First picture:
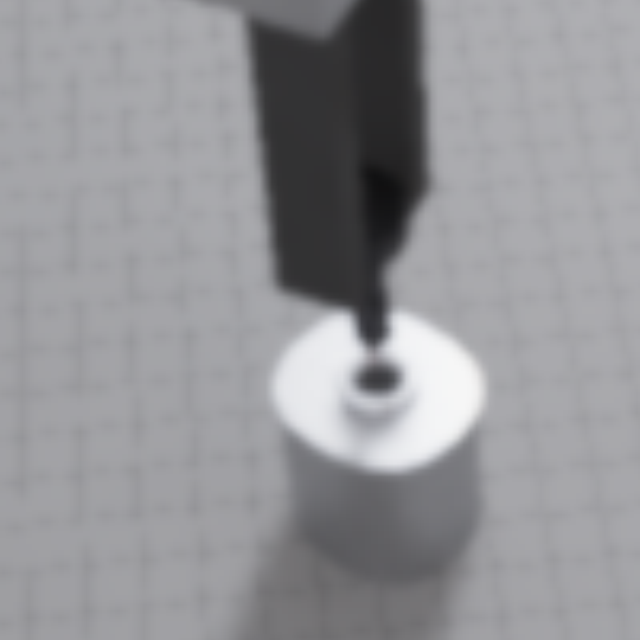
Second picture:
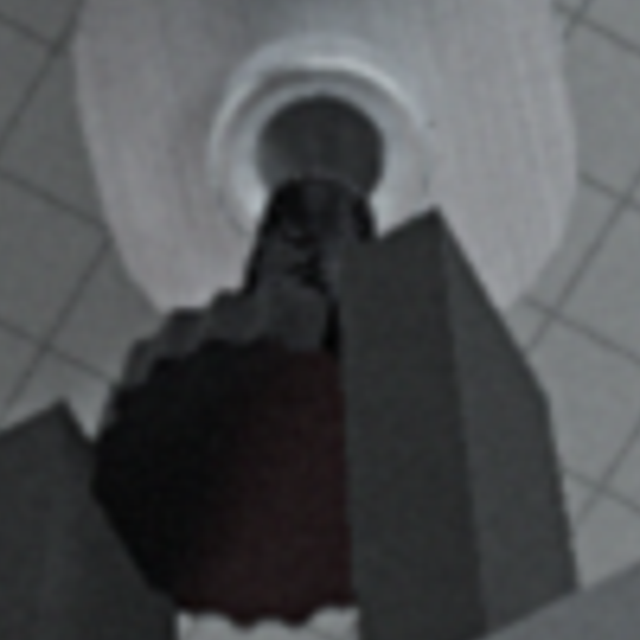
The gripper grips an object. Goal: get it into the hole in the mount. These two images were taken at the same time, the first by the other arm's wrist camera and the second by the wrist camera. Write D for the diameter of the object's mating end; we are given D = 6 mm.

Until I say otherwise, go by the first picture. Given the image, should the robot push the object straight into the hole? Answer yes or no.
No. Swing the object's rear end 3° right and 5° away from the camera, pivoting on its tip. Then push it straight in.
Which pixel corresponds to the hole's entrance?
x=377, y=375
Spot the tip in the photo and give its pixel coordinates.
x=374, y=335
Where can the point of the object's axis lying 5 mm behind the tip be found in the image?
x=370, y=313
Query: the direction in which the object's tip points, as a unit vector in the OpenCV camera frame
[0.06, 0.51, 0.86]
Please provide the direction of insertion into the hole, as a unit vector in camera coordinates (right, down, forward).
[0.02, 0.59, 0.80]
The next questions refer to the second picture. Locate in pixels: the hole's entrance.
x=320, y=164
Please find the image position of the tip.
x=319, y=223
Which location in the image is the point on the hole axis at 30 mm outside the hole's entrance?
x=316, y=399
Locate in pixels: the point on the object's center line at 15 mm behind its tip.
x=286, y=356
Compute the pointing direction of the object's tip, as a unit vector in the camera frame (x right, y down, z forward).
[0.03, -0.36, 0.93]
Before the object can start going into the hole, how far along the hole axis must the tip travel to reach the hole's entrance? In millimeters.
8.4 mm
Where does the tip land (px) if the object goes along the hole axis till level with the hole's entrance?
x=320, y=163
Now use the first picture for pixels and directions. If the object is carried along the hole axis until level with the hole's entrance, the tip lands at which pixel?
x=377, y=375
